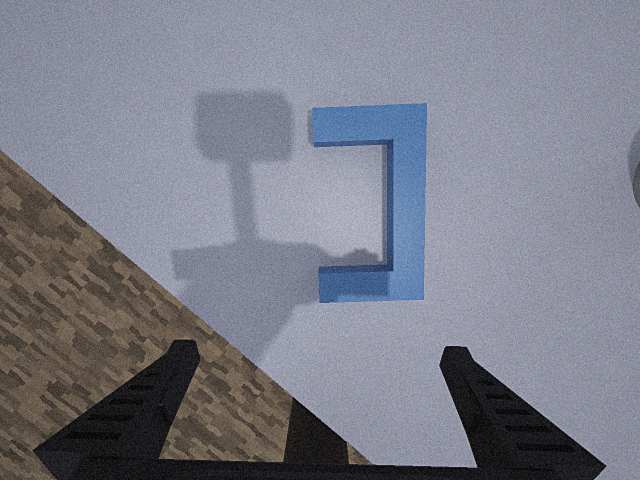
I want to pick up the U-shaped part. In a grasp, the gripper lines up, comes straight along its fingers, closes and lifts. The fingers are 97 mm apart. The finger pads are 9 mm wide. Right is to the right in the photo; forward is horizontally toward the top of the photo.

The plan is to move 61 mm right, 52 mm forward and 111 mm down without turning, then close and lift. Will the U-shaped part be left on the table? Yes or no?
No

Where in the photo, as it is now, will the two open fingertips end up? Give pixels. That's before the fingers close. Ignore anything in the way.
[338, 208] and [469, 211]

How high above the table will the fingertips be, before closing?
8 mm

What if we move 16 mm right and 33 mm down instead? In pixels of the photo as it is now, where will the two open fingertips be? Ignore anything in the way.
[256, 316] and [446, 321]

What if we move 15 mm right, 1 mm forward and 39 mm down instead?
[257, 310] and [440, 314]
